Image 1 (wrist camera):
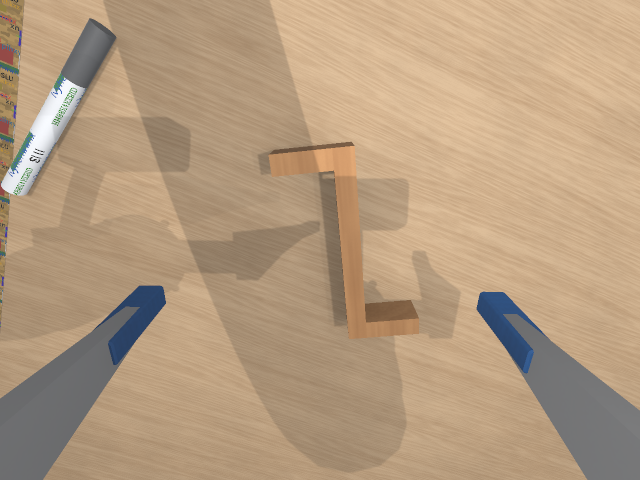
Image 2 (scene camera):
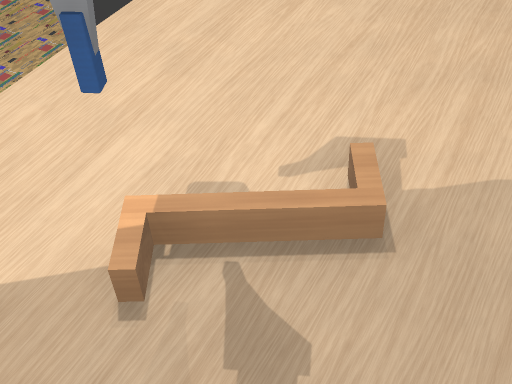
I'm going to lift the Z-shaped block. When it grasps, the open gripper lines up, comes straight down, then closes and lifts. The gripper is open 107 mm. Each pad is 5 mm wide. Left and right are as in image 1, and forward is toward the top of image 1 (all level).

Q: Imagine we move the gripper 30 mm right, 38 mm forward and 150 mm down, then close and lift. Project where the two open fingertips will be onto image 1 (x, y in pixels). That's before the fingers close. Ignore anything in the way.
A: [289, 140] and [439, 143]

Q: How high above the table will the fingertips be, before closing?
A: 9 mm

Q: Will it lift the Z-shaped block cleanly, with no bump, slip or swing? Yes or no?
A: No
